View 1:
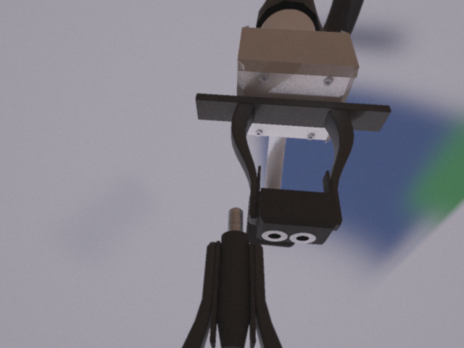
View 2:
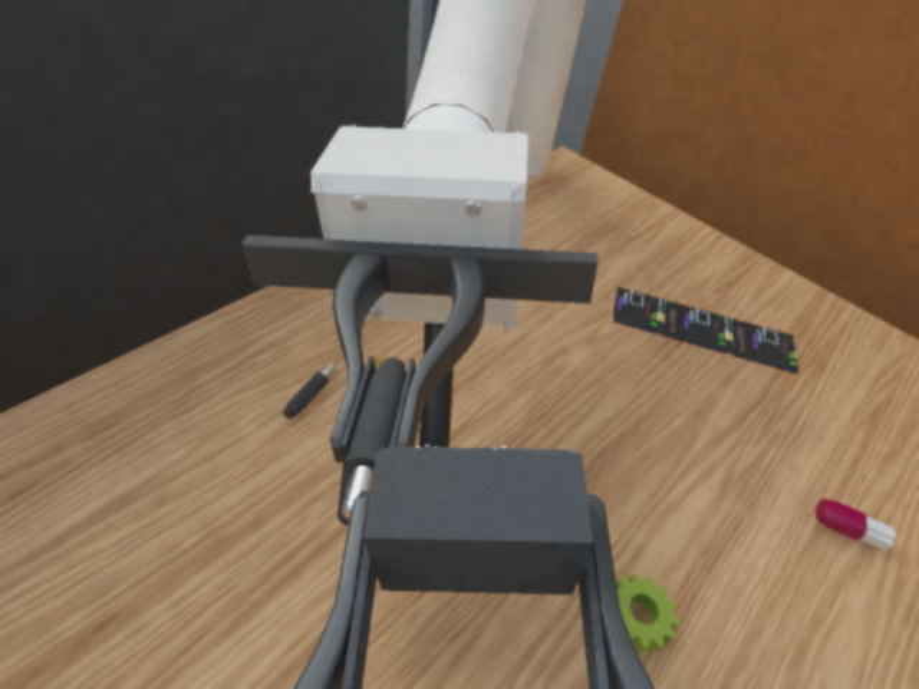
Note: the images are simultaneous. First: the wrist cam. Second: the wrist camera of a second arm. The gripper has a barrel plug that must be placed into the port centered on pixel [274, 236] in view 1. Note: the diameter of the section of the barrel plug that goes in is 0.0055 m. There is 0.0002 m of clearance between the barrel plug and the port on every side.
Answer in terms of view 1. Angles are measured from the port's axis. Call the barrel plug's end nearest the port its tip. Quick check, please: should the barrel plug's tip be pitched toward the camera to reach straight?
Yes

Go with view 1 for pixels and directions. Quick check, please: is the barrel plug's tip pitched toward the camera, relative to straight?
No

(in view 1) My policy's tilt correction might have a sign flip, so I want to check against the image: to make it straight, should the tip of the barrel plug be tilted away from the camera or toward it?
The tip should be tilted toward the camera.

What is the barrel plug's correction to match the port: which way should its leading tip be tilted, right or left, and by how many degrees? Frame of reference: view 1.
Right, 4 degrees

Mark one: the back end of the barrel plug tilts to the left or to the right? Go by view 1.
right

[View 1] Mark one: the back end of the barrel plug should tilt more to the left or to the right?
left

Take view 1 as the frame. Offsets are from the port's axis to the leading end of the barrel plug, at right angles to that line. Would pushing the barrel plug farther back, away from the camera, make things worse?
No

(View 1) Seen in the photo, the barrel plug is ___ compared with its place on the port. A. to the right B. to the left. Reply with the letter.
B

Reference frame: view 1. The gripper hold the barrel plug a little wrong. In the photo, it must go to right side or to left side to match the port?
Right side
